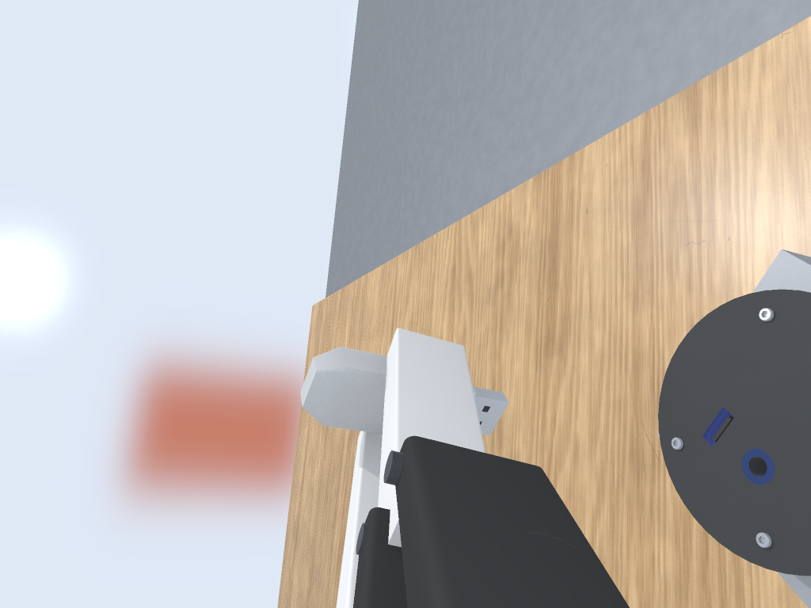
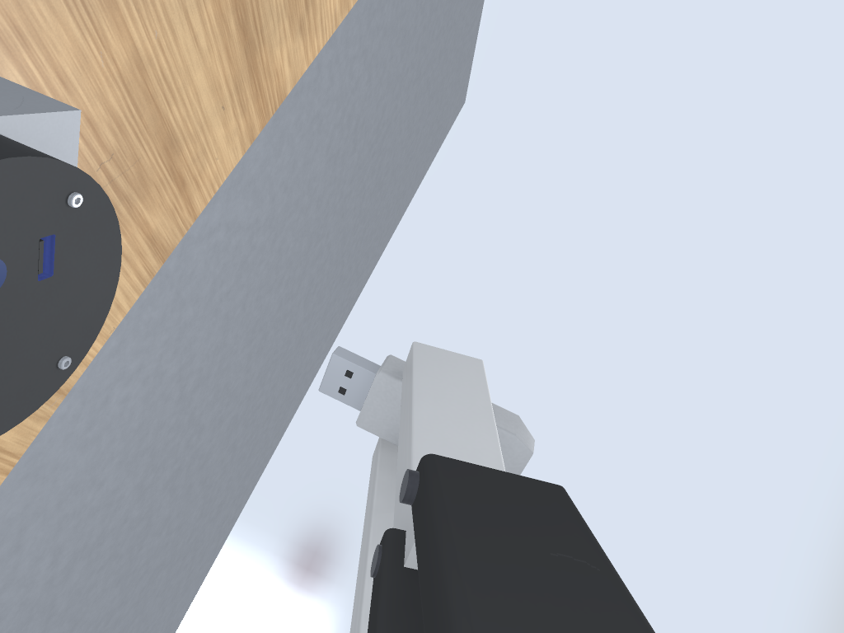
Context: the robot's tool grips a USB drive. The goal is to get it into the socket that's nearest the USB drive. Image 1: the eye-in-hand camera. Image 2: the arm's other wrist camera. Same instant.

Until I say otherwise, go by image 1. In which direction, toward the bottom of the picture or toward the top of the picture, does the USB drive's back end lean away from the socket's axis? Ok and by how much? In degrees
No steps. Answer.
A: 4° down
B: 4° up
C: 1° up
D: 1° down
B
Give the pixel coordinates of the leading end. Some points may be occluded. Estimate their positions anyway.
(497, 413)
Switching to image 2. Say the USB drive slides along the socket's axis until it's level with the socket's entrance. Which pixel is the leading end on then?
(50, 245)
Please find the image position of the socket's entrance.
(46, 257)
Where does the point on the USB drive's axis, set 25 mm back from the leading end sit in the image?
(419, 412)
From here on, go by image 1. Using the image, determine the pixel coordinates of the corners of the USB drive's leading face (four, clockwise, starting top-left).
(503, 391), (509, 402), (490, 436), (485, 424)
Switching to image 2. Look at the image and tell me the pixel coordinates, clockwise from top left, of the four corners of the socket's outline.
(39, 238), (55, 233), (53, 275), (37, 281)
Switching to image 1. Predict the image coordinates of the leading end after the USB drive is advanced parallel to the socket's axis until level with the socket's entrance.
(709, 432)
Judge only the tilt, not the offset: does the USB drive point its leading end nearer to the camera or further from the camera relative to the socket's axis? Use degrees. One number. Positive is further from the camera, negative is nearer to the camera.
1
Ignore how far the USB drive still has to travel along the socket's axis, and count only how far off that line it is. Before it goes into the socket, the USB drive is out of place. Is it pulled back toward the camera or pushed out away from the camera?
Pushed out
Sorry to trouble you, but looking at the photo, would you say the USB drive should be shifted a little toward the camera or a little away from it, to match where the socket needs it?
toward
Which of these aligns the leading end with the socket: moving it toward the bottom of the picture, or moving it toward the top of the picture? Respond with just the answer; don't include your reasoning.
Up
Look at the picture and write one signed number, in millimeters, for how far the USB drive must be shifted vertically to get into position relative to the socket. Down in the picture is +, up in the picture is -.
-2.0 mm
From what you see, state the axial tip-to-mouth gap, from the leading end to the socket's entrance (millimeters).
80.9
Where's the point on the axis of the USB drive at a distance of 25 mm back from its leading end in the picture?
(414, 400)
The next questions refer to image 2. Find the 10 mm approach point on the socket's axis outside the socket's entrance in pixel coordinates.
(79, 272)
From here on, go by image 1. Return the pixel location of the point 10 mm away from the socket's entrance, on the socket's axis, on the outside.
(695, 424)
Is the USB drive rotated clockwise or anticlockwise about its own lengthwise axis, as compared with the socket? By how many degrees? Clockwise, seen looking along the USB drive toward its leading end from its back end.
0°
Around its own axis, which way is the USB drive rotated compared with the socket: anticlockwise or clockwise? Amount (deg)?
0°
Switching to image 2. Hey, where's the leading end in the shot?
(328, 368)
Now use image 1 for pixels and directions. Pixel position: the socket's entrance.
(717, 427)
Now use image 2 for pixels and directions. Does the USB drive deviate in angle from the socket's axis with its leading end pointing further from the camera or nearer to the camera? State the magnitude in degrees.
4° nearer
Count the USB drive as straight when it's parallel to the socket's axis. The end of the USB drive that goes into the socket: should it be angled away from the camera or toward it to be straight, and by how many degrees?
Away from the camera, 4°
